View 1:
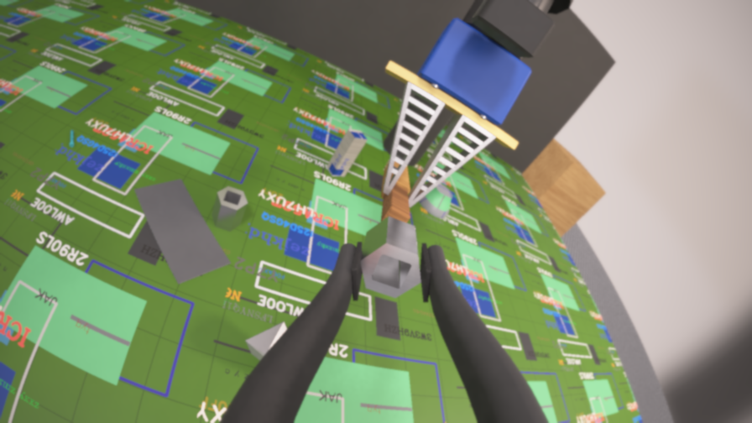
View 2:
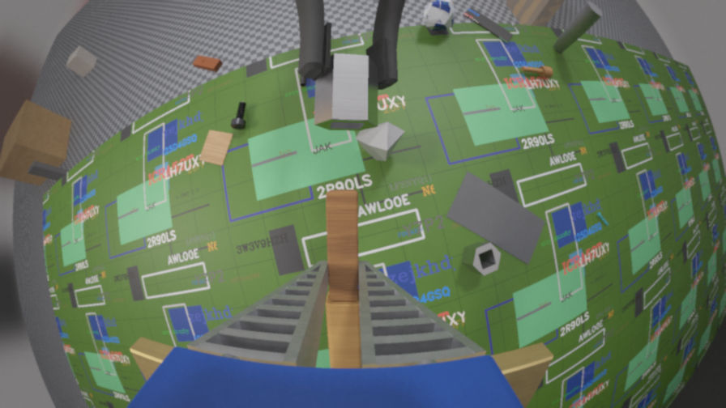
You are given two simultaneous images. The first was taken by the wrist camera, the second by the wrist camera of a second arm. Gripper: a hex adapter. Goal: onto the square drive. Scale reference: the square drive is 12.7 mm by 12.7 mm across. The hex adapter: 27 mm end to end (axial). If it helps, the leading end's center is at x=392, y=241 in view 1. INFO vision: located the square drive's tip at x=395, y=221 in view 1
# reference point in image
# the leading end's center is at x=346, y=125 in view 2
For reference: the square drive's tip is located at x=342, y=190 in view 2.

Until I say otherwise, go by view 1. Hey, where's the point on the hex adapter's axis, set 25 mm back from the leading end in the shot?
x=391, y=269

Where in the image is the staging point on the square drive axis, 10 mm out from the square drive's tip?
x=395, y=228

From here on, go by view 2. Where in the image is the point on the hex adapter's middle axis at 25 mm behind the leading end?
x=347, y=70

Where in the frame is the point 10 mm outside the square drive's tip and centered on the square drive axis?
x=342, y=166

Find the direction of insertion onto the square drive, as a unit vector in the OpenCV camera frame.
[0.00, 0.99, 0.12]

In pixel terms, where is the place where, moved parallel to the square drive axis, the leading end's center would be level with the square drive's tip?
x=346, y=190

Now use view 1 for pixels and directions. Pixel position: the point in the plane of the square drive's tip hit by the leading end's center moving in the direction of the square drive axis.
x=393, y=219

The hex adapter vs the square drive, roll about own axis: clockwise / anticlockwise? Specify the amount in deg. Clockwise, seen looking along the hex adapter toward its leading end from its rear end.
Anticlockwise, 8.7°

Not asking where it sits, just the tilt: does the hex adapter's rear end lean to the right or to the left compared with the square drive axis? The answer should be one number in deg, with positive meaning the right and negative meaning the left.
-0.5

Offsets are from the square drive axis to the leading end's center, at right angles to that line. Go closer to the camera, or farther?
Farther.

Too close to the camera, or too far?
Too close.

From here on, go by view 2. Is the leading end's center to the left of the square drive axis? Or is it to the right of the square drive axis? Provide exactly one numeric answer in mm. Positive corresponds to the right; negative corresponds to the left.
1.7

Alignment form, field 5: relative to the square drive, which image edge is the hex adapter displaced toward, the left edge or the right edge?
Right edge
